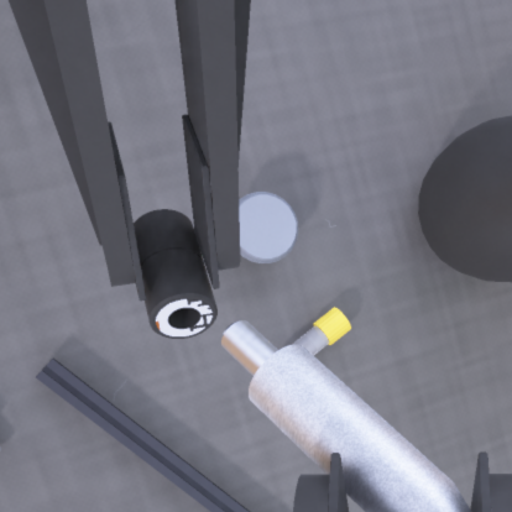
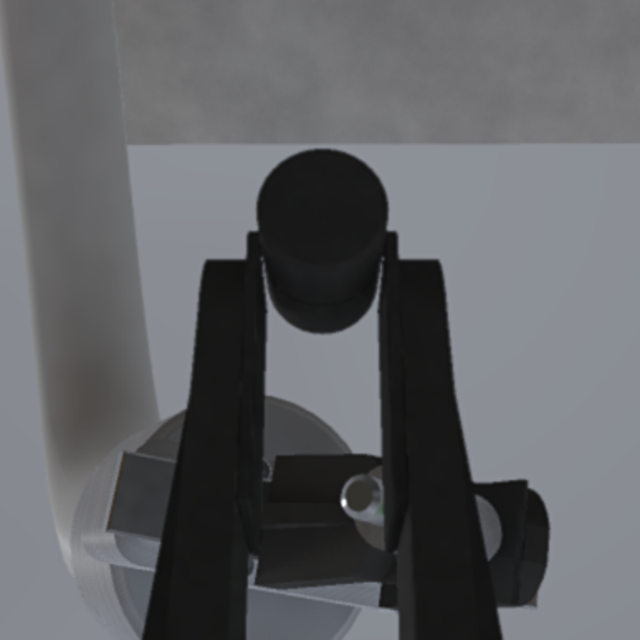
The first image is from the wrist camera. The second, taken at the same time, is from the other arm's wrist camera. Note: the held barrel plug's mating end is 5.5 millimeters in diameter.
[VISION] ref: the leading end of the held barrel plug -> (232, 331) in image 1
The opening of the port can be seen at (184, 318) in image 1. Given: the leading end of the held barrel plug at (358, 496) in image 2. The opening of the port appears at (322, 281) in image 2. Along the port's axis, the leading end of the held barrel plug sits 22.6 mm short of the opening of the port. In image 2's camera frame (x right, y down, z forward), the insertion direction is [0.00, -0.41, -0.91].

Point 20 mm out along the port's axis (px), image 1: (206, 402)
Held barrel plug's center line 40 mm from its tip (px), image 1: (414, 502)
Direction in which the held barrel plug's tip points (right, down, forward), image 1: [-0.71, -0.60, 0.37]
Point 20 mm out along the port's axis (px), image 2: (322, 325)
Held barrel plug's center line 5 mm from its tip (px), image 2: (374, 501)
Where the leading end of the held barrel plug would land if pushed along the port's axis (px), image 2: (365, 471)
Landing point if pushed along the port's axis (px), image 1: (202, 232)
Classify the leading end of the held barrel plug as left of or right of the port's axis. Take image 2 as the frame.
Right
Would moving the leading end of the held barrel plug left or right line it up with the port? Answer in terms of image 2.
Left
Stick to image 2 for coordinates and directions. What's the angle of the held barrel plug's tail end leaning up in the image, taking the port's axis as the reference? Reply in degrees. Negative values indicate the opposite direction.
-1
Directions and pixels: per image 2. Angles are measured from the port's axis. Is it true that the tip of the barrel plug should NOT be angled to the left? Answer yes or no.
yes
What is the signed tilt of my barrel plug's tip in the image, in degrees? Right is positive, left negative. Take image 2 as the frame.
-25°
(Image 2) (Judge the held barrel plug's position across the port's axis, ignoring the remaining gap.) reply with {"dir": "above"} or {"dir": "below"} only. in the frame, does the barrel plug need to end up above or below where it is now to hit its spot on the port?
{"dir": "above"}
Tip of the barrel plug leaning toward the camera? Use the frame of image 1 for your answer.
Yes
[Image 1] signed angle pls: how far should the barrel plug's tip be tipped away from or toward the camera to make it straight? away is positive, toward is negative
+2°
